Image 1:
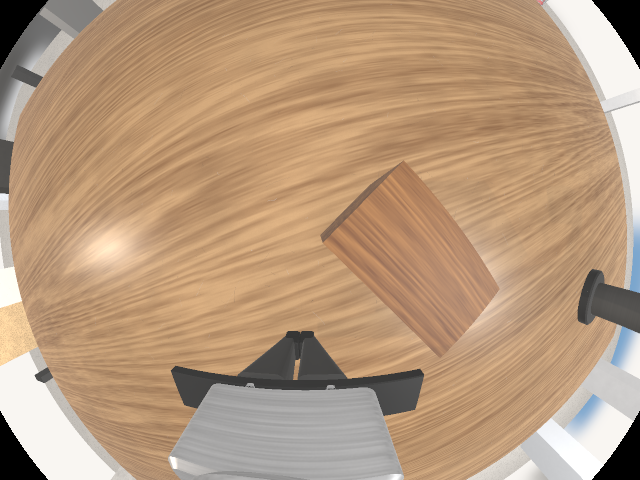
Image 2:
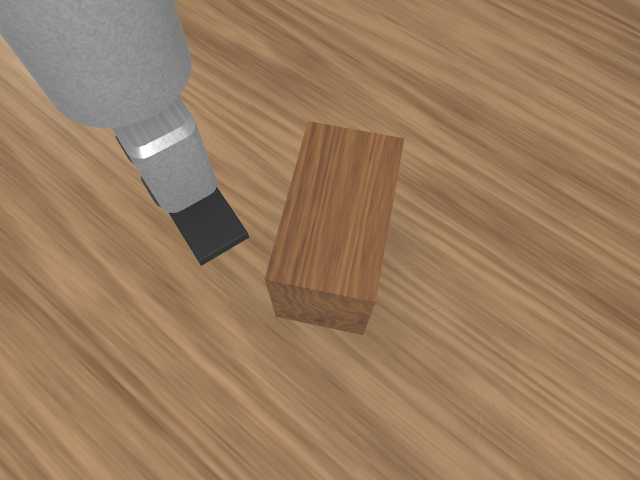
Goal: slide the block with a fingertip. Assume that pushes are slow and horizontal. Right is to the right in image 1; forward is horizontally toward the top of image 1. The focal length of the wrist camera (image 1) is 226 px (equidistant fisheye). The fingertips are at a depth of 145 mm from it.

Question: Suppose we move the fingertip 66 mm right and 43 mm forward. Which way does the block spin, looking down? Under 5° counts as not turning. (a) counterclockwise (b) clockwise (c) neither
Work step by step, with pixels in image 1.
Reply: The push goes from (300, 339) to (399, 278).
In image 1, it goes mostly right.
The center of mass is at (404, 260). Projected to the push's height, it's at (394, 255).
The push's line passes below the center of mass.
Pushing right, below the center of mass, turns it counterclockwise.
Answer: a

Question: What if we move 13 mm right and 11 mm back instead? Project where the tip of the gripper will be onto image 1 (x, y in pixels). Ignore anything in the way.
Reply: (319, 352)
